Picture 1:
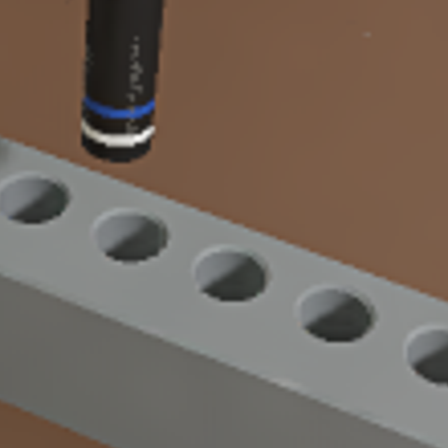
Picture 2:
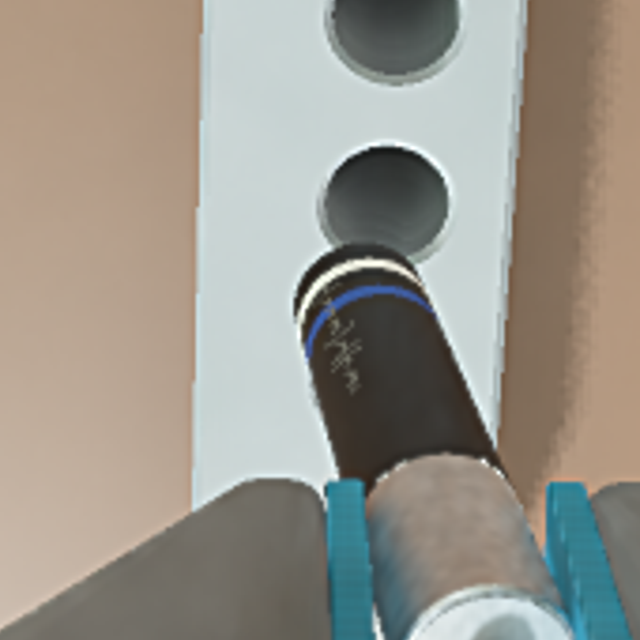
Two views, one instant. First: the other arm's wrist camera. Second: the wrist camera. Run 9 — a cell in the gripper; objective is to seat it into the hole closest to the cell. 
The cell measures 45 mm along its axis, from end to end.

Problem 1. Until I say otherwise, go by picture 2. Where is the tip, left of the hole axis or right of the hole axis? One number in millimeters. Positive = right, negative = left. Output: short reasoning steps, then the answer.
Tip at [358, 301], hole at [387, 206]
Gap along the axis ≈ 20.4 mm
Pushed straight in, it lands at [349, 193]
Its miss has a component of 36.4 px left
Scale that way ≈ 11.08 px/mm
Offset = 36.4 / 11.08 = 3.3 mm
Answer: -3.3
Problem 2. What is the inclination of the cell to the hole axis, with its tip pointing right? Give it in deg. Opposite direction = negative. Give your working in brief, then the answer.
Tip at [358, 301]
30 mm back along its center line: [437, 523]
If it were straight, that would be at [379, 528]
The difference has a component of 58.6 px right
At about 15.94 px/mm, that's 58.6 / 15.94 = 3.7 mm
Its rear end leans asin(3.7 / 30) = 7° that way, so its tip points left
Answer: -7
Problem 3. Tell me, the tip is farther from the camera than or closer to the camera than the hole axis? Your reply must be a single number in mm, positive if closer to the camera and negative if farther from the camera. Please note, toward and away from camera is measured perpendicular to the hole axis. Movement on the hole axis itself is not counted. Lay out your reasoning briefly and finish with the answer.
Picture 2: tip at [358, 301], hole at [387, 206]
Picture 1: tip at [115, 144], hole at [129, 234]
Let g be the gap along the axis, d the offset away from picture 2's camera, and s the offset to the right in picture 2
s ≈ -3.3 mm
In picture 2 it looks 7.1 mm out along the axis: 0.42 g + 0.91 d + 0.02 s = 7.1
In picture 1 it looks 13.0 mm out along the axis: 0.73 g - 0.2 d + 0.65 s = 13.0
Solving: g = 20.3 mm, d = -1.5 mm
Answer: 1.5
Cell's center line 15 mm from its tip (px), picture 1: [122, 52]
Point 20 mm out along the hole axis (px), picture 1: [132, 135]
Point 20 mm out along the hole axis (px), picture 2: [401, 313]
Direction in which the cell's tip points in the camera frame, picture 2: [-0.07, -0.24, 0.97]
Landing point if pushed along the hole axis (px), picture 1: [113, 245]
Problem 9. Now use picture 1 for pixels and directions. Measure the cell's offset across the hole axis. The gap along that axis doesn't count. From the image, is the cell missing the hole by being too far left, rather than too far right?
Yes
